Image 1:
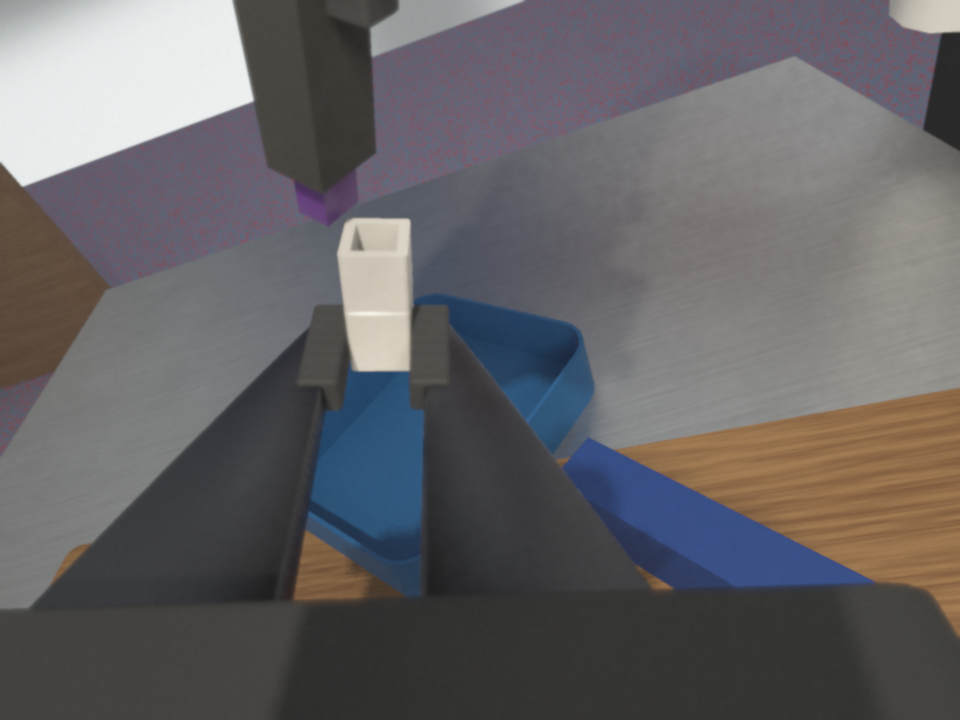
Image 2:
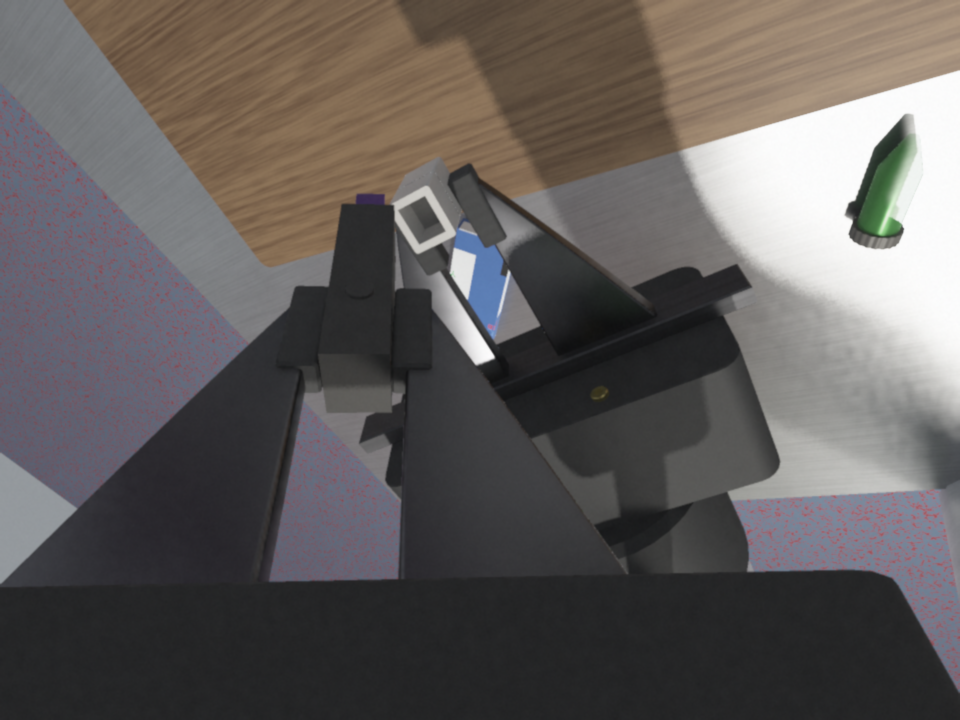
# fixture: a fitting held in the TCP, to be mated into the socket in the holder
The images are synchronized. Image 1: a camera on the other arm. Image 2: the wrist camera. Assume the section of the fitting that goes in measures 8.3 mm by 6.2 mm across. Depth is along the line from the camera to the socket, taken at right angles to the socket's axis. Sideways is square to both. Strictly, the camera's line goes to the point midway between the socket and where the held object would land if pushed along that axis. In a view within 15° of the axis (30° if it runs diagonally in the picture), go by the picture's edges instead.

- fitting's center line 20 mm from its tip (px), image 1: (315, 99)
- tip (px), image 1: (329, 208)
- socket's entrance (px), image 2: (422, 220)
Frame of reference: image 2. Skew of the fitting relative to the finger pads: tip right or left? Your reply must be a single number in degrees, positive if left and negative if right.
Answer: 1
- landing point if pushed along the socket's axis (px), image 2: (372, 207)
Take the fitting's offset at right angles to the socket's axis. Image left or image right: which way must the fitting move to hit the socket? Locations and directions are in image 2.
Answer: Image right
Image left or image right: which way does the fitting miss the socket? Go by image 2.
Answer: Image left
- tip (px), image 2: (371, 209)
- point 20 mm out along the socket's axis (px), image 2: (408, 256)
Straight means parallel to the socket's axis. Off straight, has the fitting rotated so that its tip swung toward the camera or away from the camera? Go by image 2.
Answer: Toward the camera
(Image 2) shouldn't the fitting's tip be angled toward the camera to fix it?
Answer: no
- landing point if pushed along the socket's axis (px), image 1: (330, 214)
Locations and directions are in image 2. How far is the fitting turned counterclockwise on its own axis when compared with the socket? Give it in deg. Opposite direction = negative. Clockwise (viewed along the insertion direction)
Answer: -33
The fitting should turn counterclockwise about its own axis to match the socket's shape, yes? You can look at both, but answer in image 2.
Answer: yes
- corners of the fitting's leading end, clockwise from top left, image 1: (300, 213), (330, 190), (357, 203), (328, 227)
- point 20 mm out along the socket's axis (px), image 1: (365, 113)
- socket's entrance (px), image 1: (375, 236)
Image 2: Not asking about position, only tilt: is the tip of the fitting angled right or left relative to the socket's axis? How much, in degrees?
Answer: 12° left
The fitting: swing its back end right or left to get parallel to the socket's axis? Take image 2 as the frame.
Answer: left
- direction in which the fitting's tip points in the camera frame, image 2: [-0.08, -0.69, 0.72]
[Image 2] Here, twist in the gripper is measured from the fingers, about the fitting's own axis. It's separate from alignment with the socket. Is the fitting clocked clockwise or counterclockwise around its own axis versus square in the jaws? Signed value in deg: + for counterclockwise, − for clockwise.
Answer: 0
